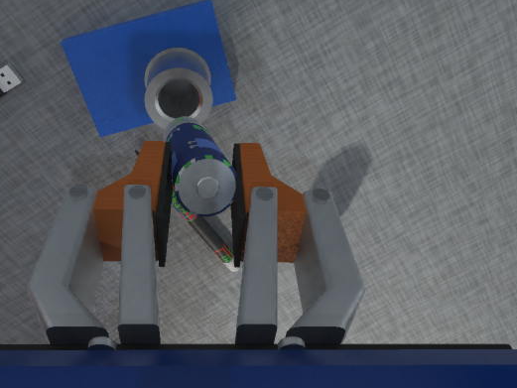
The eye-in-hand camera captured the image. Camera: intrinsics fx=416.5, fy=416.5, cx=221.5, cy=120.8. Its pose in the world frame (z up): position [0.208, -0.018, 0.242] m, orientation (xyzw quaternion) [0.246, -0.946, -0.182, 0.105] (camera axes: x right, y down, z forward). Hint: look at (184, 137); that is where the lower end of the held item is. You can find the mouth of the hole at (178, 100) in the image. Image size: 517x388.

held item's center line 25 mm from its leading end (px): (191, 151)
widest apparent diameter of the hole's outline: 42 px
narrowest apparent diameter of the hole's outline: 39 px
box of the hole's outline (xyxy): [157, 81, 199, 119]
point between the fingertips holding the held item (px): (201, 167)
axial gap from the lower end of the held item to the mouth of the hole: 32 mm
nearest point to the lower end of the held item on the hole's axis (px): (180, 127)
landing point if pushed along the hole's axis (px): (183, 109)
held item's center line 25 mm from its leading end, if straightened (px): (186, 165)

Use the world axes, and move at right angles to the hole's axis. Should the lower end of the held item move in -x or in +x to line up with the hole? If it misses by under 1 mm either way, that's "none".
+x

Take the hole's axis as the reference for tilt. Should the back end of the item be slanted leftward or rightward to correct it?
It should be slanted leftward.

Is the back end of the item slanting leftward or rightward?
It slants rightward.

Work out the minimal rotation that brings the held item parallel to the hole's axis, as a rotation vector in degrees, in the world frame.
[-13, -3, 0]

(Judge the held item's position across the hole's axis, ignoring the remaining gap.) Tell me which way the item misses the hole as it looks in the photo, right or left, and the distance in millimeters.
Right, 2 millimeters

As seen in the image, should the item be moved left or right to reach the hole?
Left

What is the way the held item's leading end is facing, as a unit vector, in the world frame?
[-0.04, 0.23, -0.97]

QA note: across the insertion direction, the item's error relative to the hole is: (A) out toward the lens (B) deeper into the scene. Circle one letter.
B

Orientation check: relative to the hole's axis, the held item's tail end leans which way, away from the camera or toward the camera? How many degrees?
13° toward

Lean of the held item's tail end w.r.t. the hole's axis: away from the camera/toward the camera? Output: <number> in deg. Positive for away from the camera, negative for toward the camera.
-13
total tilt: 14°
